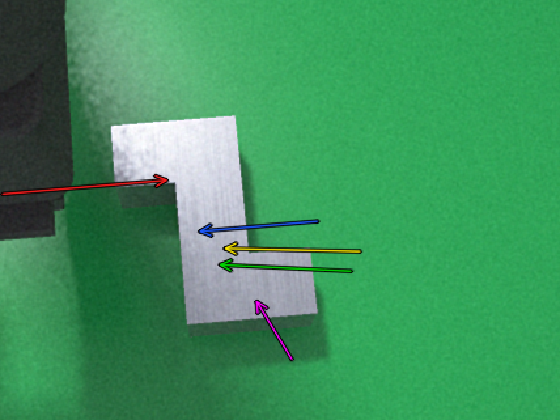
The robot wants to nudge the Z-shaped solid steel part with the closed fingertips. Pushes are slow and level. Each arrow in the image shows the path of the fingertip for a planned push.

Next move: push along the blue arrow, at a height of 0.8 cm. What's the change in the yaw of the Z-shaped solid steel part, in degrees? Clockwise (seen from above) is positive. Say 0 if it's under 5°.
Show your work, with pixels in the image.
The push goes from (317, 221) to (200, 231).
In the image, it goes mostly left.
The center of mass is at (211, 227).
The push's line passes through the center of mass.
Pushing left, through the center of mass, slides it with almost no turn.
Answer: 0
